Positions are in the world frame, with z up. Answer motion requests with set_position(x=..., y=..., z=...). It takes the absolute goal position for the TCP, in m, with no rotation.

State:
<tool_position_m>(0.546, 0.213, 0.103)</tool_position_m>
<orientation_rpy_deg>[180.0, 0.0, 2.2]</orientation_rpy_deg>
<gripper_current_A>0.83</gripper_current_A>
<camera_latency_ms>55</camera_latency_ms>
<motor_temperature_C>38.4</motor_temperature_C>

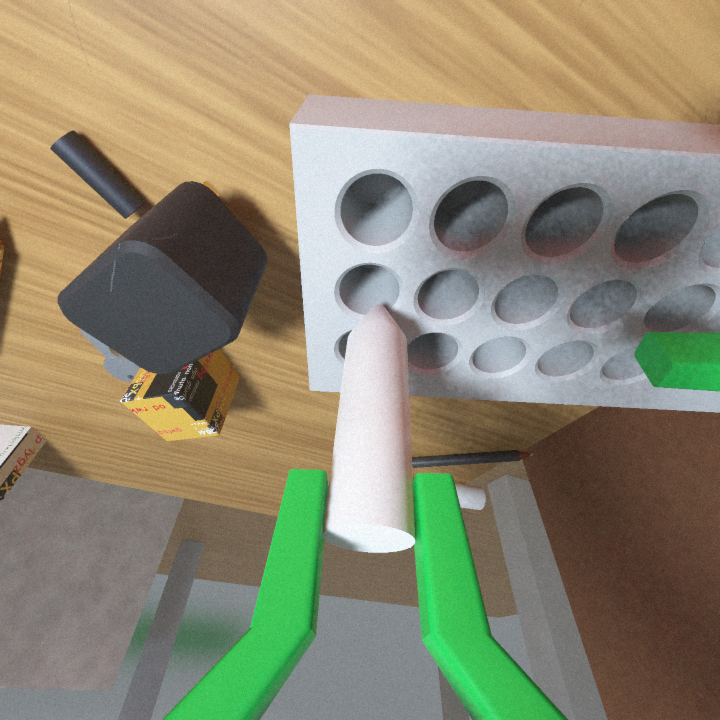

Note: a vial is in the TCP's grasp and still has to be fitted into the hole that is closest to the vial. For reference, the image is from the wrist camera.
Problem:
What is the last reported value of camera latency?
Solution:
55 ms
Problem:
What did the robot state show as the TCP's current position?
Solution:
(0.546, 0.213, 0.103)
